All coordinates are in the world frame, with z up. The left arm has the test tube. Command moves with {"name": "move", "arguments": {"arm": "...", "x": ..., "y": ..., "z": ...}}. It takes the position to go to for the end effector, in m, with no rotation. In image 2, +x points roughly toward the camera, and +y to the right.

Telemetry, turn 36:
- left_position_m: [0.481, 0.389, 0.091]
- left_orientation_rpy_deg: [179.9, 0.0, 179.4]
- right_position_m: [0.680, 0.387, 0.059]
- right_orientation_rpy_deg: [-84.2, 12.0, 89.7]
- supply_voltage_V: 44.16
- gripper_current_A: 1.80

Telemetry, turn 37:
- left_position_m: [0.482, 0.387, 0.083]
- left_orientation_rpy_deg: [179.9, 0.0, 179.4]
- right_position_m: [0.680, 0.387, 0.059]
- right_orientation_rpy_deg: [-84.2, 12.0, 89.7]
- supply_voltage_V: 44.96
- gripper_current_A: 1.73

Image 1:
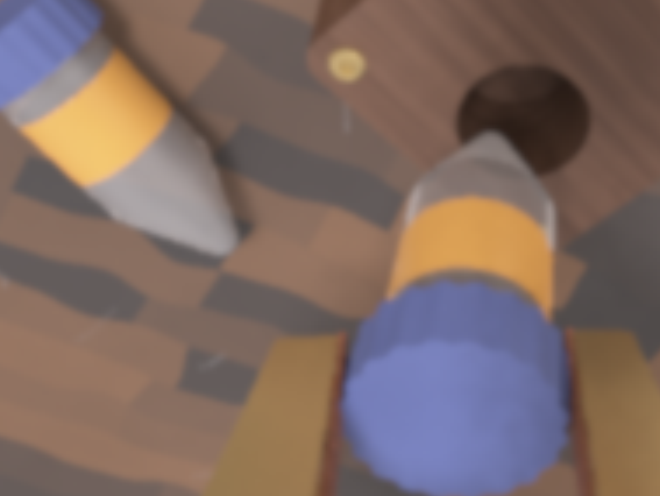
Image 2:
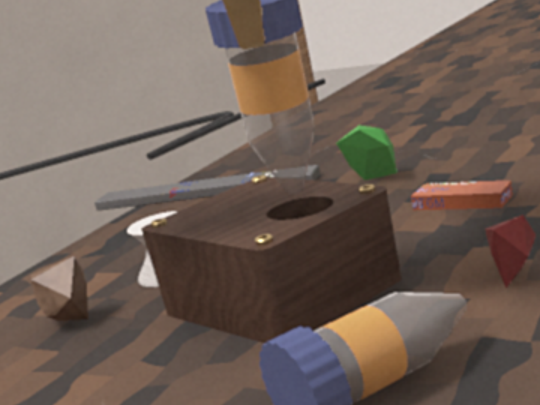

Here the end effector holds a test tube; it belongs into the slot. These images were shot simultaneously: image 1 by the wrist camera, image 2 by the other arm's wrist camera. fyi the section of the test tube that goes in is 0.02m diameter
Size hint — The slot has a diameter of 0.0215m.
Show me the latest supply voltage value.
44.96 V

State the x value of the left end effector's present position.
0.482 m

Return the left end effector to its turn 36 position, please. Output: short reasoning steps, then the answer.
Now at [0.482, 0.387, 0.083]
Move by [-0.001, 0.002, 0.008]
x: 0.482 - 0.001 = 0.481
y: 0.387 + 0.002 = 0.389
z: 0.083 + 0.008 = 0.091
=> {"name": "move", "arguments": {"arm": "left", "x": 0.481, "y": 0.389, "z": 0.091}}
